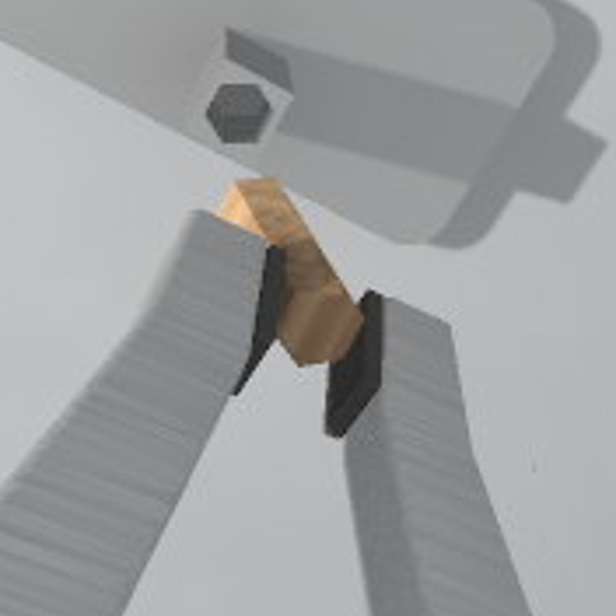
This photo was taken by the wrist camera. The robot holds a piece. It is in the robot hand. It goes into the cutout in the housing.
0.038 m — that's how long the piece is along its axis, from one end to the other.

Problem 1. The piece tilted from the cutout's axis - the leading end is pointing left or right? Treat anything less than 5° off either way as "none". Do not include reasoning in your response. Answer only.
Left
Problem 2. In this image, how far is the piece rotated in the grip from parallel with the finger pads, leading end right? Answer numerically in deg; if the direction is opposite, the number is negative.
-10
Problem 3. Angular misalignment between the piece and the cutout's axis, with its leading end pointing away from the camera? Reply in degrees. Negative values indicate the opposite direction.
-3
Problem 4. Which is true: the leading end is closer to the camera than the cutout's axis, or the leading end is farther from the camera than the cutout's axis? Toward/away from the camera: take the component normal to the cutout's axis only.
Farther
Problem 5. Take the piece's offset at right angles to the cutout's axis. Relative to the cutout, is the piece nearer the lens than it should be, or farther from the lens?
Farther
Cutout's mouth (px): [239, 113]
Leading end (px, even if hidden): [254, 208]
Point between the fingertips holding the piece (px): [309, 296]
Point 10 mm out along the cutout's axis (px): [240, 130]
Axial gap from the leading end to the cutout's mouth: 34.5 mm
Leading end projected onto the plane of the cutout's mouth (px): [249, 139]
